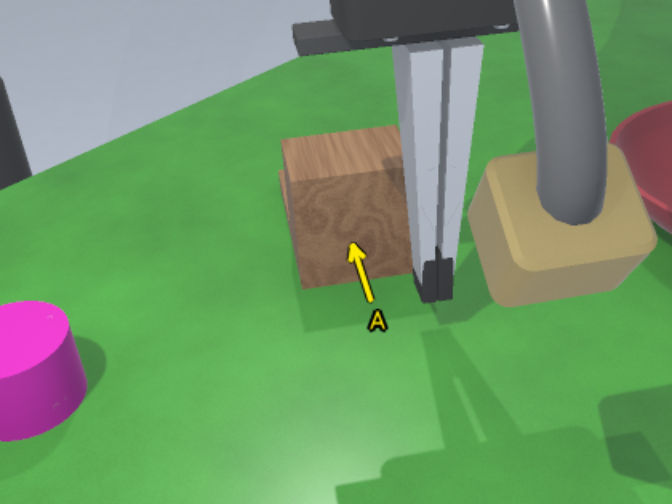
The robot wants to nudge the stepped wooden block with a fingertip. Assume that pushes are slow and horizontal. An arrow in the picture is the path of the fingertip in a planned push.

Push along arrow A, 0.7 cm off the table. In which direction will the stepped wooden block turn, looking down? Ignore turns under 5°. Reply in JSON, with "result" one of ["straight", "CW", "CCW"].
{"result": "straight"}
